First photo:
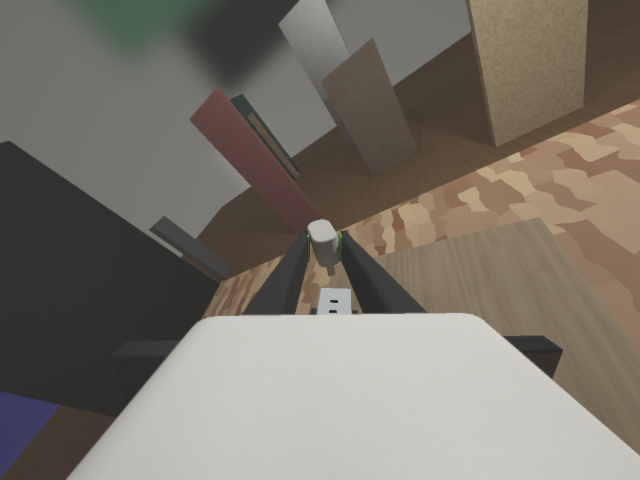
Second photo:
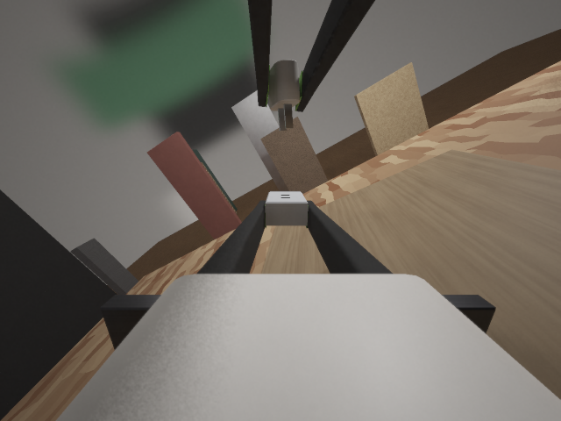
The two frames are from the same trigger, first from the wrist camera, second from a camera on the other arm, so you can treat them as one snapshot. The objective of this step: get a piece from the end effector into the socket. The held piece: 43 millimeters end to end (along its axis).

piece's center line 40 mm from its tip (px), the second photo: [281, 74]

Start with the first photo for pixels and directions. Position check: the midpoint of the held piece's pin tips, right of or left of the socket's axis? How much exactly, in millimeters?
left, 1 mm
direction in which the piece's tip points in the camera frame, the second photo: [0.09, 0.96, 0.27]

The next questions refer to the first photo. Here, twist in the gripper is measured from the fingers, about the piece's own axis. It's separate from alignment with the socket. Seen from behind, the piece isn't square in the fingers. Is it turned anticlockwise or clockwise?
anticlockwise

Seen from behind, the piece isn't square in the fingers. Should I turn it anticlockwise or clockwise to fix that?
clockwise

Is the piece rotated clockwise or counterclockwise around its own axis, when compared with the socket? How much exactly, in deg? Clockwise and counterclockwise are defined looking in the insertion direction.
counterclockwise, 22°

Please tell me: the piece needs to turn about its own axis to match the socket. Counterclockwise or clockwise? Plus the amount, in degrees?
clockwise, 22°
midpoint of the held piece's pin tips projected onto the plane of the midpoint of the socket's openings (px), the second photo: [285, 197]
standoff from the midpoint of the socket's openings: 57 mm
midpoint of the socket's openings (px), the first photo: [333, 306]

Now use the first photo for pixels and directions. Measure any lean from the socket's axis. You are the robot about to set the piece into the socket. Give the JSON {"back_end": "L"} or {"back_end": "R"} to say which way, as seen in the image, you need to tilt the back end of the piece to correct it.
{"back_end": "R"}

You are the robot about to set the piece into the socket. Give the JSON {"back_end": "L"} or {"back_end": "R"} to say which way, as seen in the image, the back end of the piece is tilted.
{"back_end": "L"}
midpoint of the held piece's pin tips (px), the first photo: [329, 270]
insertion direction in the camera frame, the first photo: [0.09, 0.81, 0.58]
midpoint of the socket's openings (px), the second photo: [285, 196]
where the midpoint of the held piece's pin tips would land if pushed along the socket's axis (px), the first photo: [333, 310]
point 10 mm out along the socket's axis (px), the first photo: [333, 300]
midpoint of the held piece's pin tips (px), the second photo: [286, 130]
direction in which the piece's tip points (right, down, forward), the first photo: [0.18, 0.80, 0.57]
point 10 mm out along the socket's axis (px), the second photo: [285, 185]

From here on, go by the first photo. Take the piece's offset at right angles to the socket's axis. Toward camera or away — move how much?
5 mm away from the camera.

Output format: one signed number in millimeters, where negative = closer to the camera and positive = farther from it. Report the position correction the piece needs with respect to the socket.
5

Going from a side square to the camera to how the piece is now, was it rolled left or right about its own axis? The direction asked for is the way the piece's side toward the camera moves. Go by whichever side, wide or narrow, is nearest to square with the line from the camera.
right
